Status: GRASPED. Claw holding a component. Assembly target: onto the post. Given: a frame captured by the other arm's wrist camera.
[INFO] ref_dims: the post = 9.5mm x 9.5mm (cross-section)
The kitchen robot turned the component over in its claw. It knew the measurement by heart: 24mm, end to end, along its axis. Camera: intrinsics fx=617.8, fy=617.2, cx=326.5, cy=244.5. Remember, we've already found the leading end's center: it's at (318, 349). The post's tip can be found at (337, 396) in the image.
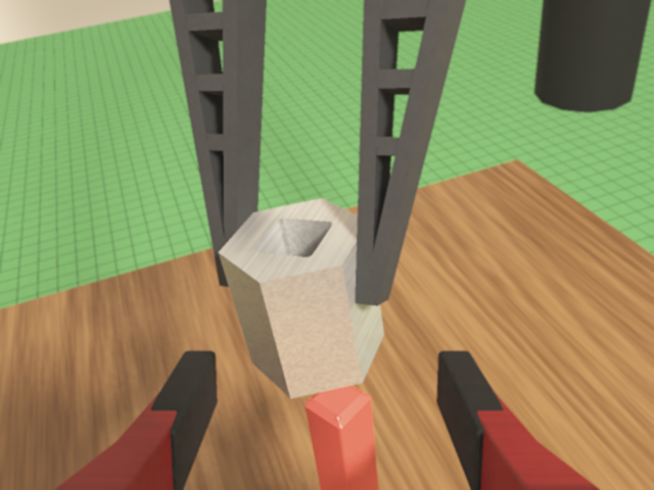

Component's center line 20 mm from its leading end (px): (298, 257)
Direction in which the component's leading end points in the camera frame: [0.15, 0.83, 0.54]
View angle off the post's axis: 40°
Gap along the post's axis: 15 mm
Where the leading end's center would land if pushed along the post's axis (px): (327, 405)
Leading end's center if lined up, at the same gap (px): (329, 340)
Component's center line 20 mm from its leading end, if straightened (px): (304, 260)
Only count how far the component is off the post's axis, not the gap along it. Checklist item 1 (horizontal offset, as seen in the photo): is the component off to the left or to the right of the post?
Left
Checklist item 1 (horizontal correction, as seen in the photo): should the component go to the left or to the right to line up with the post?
Right
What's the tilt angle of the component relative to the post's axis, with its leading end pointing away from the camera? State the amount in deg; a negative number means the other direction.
-3
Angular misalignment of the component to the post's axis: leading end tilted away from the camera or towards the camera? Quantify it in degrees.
Towards, 3°
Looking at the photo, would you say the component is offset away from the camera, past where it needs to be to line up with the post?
No
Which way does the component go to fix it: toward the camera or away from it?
Away from the camera, 2 mm.
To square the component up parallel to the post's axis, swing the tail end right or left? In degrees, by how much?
Right, 3°
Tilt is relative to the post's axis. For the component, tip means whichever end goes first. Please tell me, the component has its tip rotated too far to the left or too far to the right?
Too far to the right.
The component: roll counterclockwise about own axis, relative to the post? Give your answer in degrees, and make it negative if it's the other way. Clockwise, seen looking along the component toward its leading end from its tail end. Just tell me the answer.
20
